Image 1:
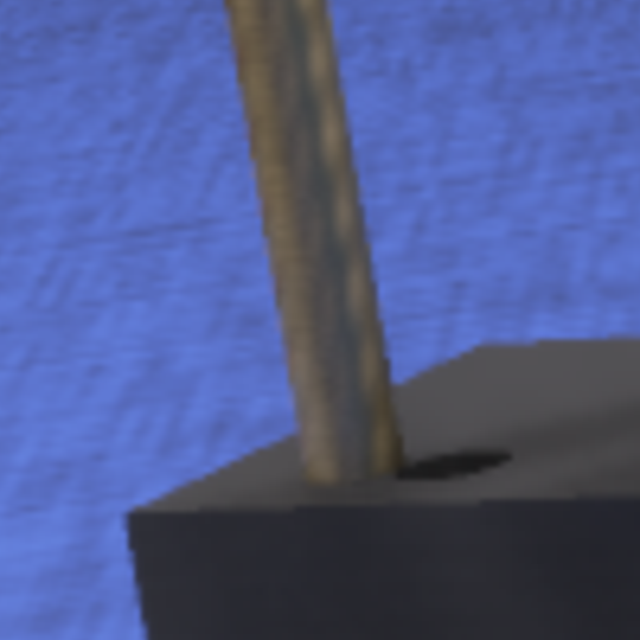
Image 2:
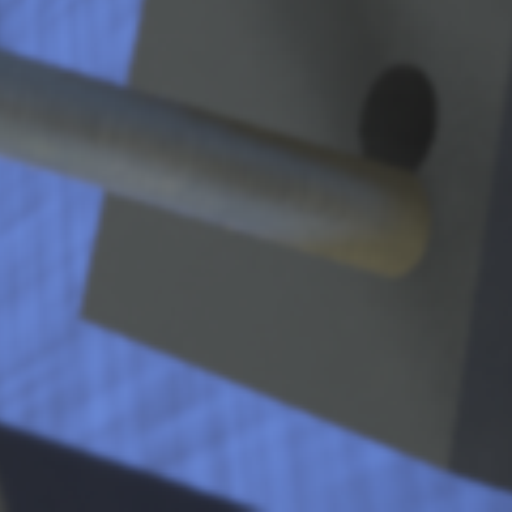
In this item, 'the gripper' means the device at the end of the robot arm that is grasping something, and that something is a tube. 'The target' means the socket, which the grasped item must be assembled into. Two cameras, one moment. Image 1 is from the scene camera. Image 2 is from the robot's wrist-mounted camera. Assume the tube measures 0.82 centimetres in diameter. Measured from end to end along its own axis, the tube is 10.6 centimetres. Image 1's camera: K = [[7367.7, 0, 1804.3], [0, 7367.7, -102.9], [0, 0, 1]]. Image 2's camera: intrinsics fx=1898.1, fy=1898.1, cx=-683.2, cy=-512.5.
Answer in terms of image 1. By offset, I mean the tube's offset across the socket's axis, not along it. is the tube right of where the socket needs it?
no
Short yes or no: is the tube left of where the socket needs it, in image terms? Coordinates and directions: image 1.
Yes
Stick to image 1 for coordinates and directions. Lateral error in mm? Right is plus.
-8 mm
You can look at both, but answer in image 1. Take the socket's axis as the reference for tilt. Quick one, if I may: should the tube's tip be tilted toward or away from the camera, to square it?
Away
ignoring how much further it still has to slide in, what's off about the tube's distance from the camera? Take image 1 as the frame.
it's too far
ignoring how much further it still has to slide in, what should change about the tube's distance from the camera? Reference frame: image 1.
make it closer
